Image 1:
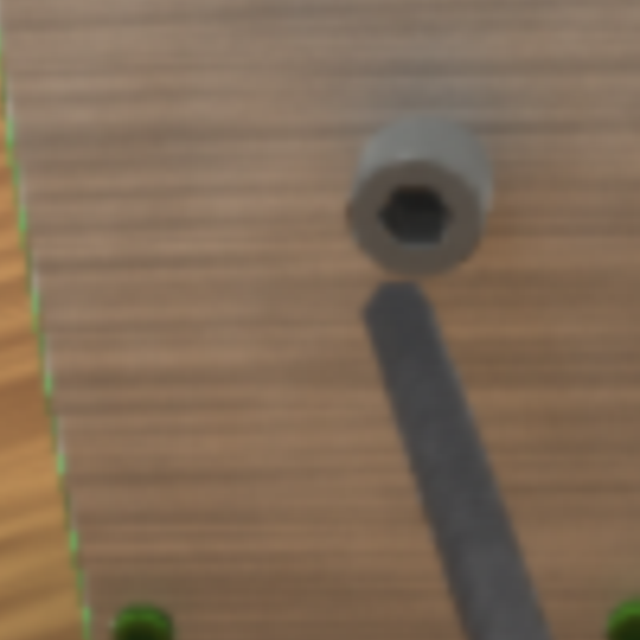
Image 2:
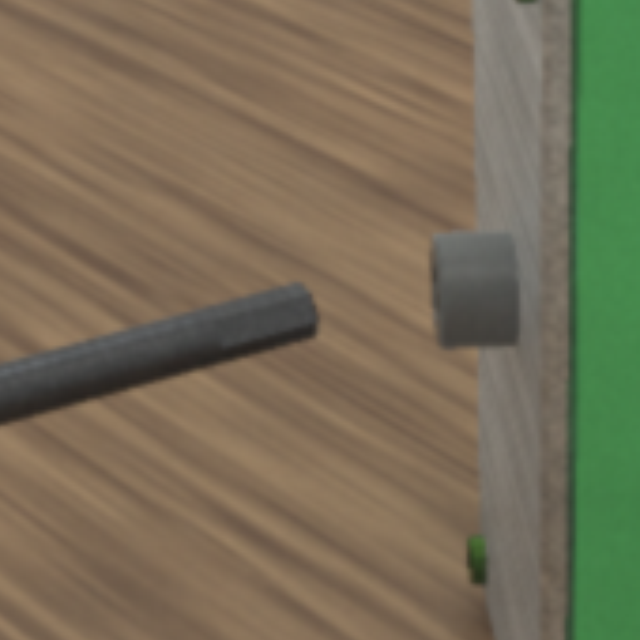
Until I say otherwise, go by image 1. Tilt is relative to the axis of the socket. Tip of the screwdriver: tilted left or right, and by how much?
Left by 18°
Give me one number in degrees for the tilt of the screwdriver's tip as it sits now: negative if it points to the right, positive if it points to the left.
+18°
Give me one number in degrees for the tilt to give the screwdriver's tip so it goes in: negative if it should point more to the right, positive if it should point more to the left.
-18°
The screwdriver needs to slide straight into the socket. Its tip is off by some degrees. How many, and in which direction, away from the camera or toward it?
3 degrees, toward the camera.
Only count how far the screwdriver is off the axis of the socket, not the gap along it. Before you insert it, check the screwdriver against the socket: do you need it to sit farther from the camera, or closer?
Closer
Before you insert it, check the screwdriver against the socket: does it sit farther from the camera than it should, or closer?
Farther
